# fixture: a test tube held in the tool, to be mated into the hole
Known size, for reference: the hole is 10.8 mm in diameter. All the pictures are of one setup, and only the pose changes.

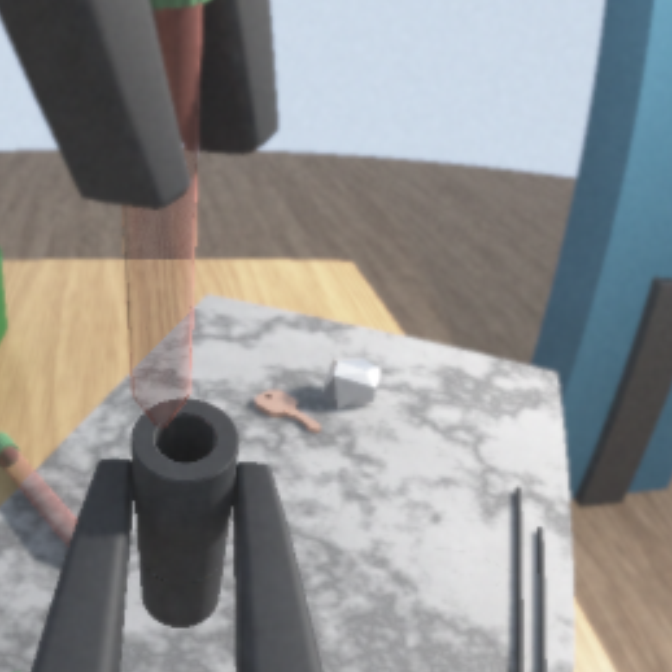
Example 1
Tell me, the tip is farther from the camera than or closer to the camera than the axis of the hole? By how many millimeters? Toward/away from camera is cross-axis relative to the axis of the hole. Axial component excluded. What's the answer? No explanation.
closer, 2.1 mm
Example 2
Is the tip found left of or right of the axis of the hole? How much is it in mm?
left, 4.2 mm
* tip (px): (161, 423)

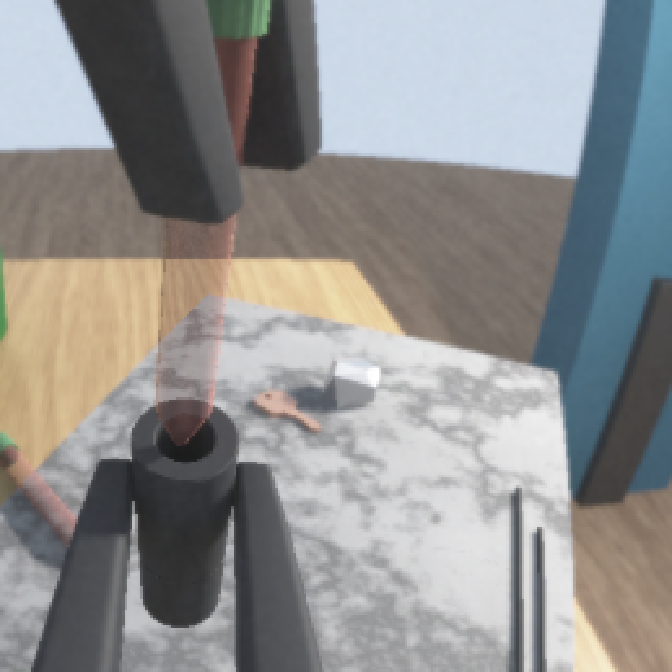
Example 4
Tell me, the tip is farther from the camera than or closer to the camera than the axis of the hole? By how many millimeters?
closer, 1.5 mm
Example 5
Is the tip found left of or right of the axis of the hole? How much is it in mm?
left, 0.9 mm
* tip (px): (180, 441)

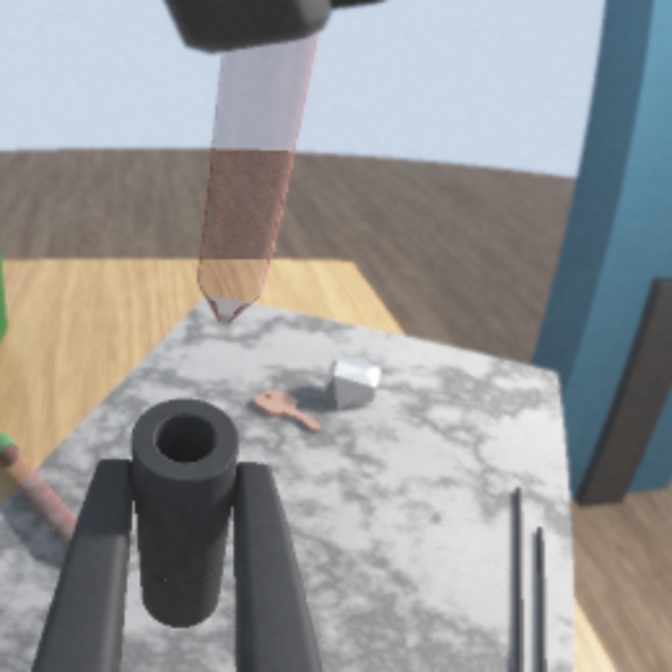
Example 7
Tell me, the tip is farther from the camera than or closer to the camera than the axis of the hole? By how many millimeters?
closer, 0.8 mm
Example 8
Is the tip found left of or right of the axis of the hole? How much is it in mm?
right, 5.4 mm
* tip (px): (224, 318)

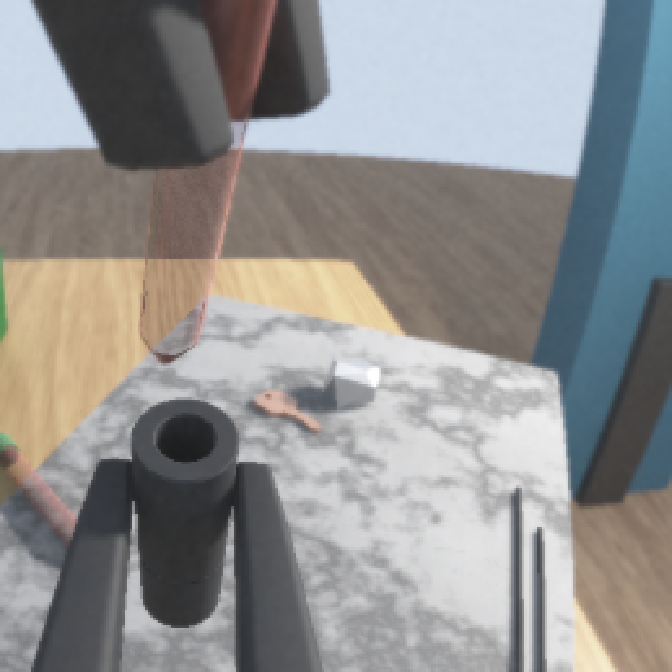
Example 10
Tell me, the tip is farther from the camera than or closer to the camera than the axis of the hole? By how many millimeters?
farther, 2.9 mm
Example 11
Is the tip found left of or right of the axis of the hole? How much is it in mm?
left, 3.6 mm
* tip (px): (164, 359)

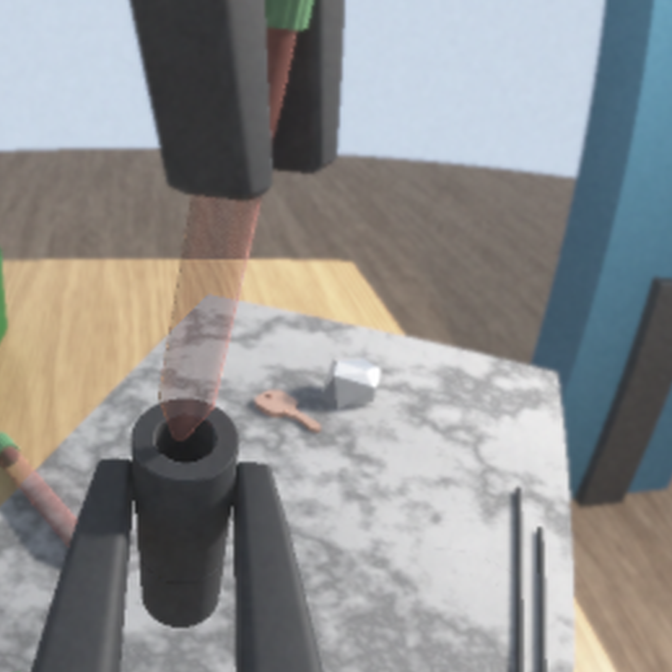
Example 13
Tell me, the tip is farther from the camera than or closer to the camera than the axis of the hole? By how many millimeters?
closer, 1.2 mm
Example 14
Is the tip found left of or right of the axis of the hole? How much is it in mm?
left, 1.1 mm
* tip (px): (179, 436)

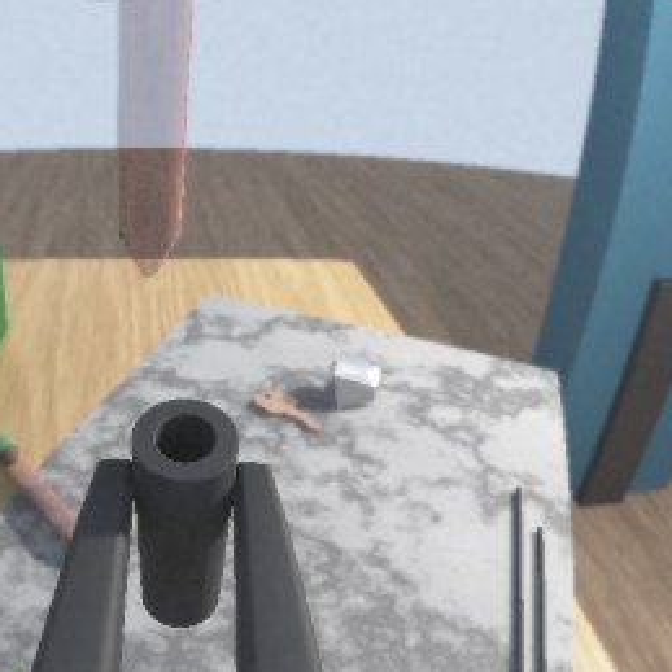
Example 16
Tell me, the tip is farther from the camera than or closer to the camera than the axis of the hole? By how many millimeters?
farther, 12.8 mm
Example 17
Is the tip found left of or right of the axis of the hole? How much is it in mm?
left, 6.2 mm
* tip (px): (148, 272)

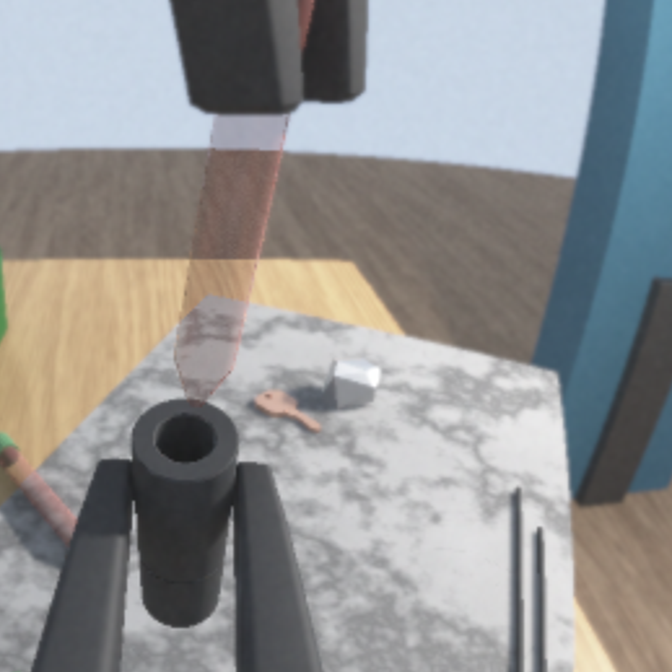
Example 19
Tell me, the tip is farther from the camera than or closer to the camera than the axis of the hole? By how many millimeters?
closer, 3.0 mm
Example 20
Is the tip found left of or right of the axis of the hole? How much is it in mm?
right, 1.5 mm
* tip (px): (195, 402)
